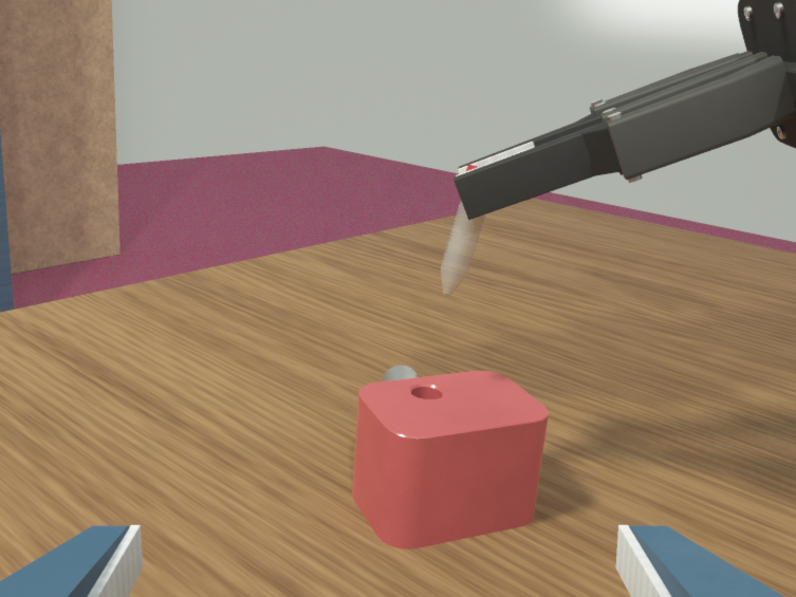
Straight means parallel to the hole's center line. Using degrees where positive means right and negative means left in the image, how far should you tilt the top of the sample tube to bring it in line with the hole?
-11°

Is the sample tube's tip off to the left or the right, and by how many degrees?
The left, 11°

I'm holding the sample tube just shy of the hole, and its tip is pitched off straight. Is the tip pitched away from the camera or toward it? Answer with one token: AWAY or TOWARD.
TOWARD

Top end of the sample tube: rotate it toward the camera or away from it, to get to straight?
Toward

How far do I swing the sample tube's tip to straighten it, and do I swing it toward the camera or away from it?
11°, away from the camera

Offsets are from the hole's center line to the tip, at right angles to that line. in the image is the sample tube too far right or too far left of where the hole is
too far right

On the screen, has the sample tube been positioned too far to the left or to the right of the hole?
It has been positioned too far to the right.

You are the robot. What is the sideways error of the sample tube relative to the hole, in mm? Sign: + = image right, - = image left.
+4.0 mm

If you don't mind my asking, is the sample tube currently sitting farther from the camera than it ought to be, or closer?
farther

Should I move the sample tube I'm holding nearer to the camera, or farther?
I should move it nearer.

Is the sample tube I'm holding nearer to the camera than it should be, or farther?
It's farther than it should be.
